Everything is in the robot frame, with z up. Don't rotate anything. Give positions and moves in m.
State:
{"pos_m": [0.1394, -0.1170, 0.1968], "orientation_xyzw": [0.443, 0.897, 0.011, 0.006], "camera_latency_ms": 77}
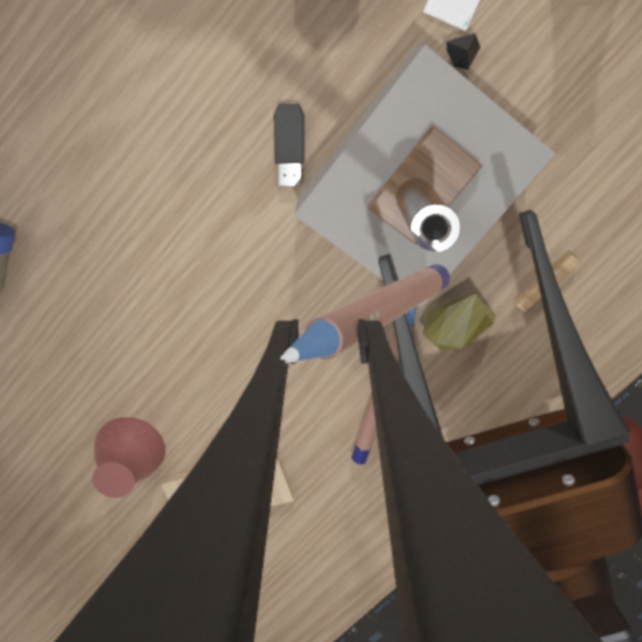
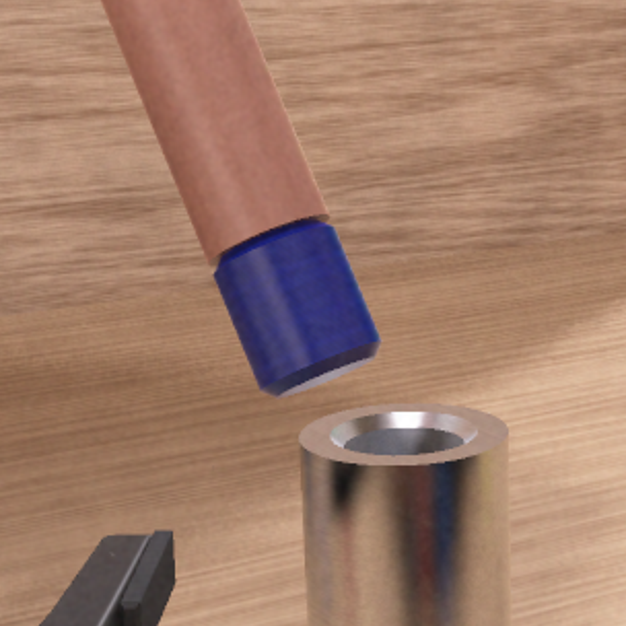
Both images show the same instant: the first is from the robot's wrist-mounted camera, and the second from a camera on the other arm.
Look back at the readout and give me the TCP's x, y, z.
[0.1394, -0.1170, 0.1968]
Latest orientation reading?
[0.443, 0.897, 0.011, 0.006]
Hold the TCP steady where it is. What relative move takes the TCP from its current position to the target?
[0.0000, 0.0000, 0.0000]
